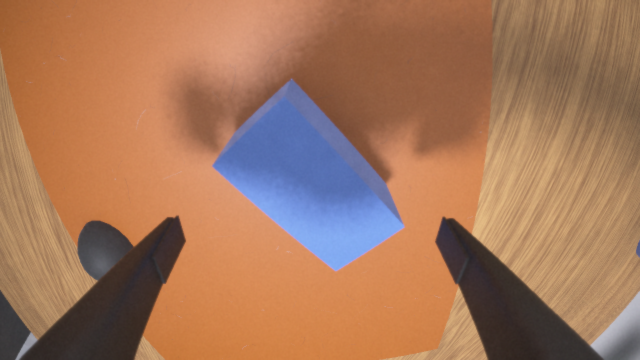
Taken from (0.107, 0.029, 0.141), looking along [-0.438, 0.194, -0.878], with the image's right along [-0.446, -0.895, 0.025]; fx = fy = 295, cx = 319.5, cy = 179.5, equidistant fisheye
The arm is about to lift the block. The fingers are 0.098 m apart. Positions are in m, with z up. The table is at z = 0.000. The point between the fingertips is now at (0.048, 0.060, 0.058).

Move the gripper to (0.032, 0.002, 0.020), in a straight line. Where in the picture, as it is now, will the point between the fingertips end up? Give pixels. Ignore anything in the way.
(435, 159)

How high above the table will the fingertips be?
0.020 m

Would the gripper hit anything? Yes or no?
Yes

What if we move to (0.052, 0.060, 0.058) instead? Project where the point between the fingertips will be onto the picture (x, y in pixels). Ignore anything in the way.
(305, 223)

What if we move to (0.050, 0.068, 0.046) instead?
(291, 218)

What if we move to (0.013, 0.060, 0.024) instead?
(342, 238)

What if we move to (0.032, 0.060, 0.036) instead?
(327, 226)

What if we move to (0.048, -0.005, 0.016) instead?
(434, 121)

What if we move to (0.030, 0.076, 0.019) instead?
(299, 220)
